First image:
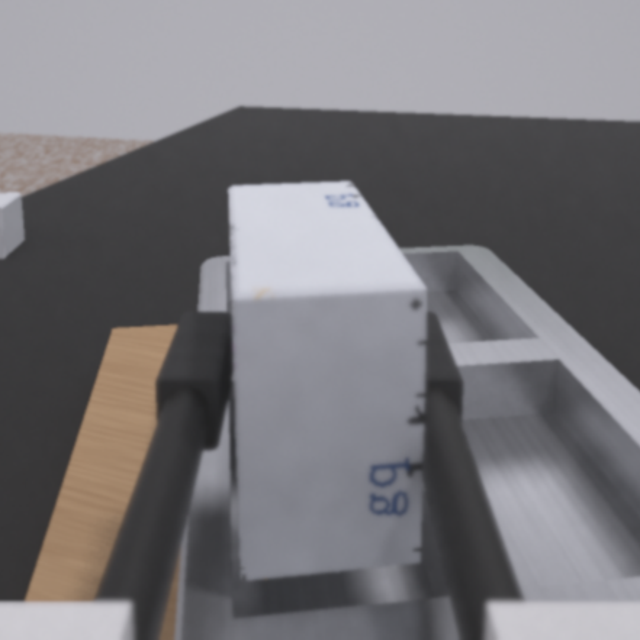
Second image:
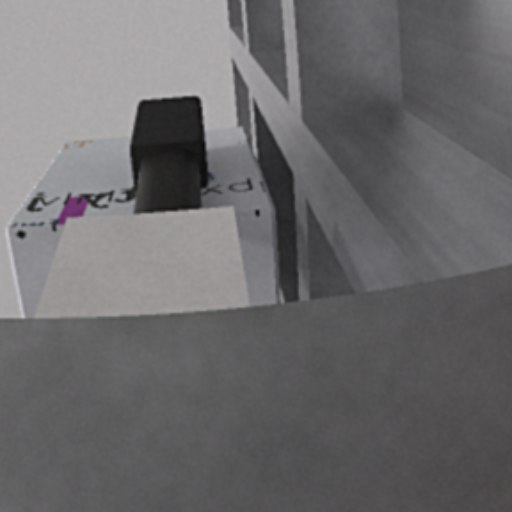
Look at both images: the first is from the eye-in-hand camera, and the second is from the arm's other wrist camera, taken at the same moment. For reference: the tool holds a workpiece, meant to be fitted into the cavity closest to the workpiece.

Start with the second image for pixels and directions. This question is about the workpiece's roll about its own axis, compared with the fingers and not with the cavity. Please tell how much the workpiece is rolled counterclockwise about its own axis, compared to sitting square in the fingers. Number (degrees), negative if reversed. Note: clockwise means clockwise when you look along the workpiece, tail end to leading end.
7

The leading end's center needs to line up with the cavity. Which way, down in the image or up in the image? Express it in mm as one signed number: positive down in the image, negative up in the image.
-3

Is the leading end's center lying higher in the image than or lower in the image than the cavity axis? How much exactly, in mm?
3 mm lower

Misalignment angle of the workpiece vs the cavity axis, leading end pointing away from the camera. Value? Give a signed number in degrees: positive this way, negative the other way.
0
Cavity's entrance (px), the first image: (321, 464)
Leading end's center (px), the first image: (308, 455)
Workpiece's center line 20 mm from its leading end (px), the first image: (308, 351)
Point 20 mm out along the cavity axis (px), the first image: (321, 361)
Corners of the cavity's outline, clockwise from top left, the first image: (227, 380), (375, 371), (467, 594), (232, 619)
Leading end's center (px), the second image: (261, 218)
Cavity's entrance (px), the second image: (273, 204)
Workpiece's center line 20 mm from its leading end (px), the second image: (161, 228)
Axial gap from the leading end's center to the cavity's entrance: 3 mm
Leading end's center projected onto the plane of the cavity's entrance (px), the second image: (274, 217)
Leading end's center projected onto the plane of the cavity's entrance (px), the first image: (308, 468)
